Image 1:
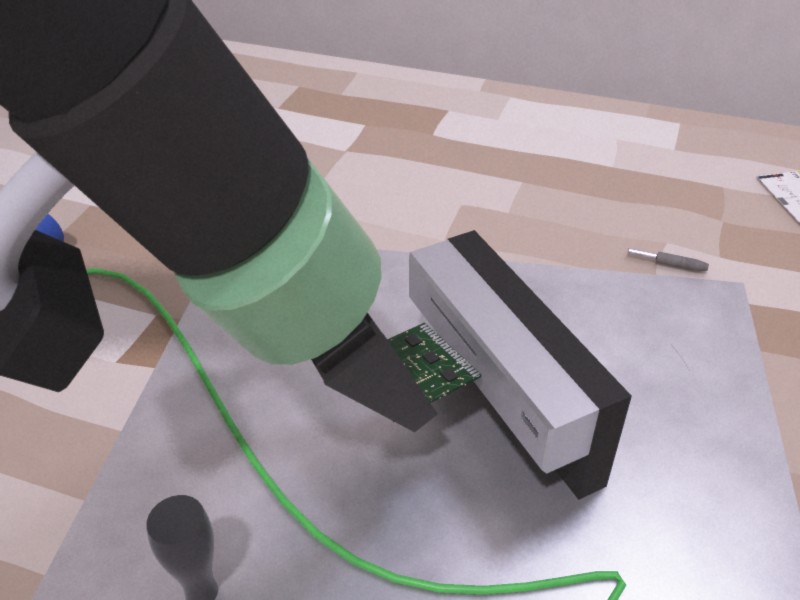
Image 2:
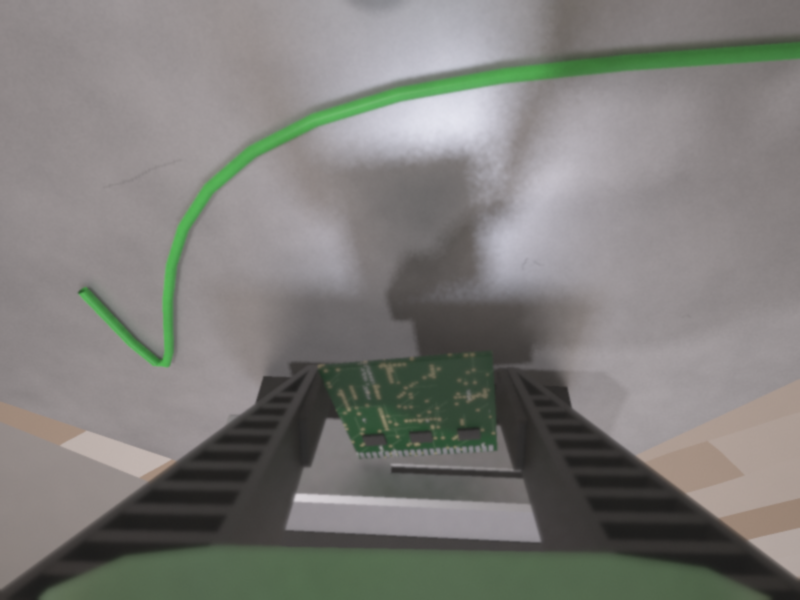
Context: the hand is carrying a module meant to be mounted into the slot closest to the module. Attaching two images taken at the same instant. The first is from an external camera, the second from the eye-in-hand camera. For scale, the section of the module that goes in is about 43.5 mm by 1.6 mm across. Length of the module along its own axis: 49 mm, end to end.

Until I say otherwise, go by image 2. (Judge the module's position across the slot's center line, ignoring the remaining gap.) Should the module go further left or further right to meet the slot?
right
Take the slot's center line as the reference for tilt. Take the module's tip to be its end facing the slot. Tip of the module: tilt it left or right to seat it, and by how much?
Left by 8°
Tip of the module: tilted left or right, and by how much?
Right by 8°
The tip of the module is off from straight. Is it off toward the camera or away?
away
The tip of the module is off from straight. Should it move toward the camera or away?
toward
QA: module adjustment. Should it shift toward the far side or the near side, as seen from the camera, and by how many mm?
Near side, 1.6 mm
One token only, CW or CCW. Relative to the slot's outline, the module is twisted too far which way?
CCW
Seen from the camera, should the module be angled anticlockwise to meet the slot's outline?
No
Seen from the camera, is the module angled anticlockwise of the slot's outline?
Yes
